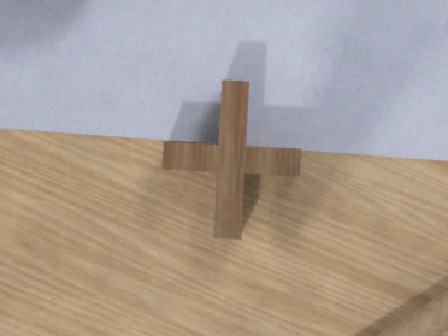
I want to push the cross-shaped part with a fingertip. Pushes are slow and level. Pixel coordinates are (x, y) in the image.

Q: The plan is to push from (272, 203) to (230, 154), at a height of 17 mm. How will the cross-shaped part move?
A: It slides along with almost no turn.
